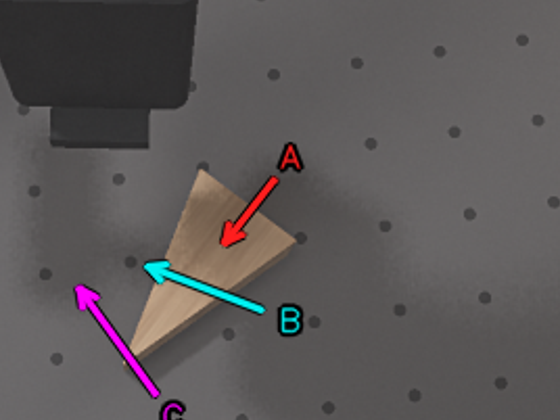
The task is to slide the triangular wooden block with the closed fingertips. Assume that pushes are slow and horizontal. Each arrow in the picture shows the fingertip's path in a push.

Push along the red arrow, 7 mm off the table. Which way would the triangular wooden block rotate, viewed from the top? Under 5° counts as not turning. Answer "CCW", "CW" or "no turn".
no turn
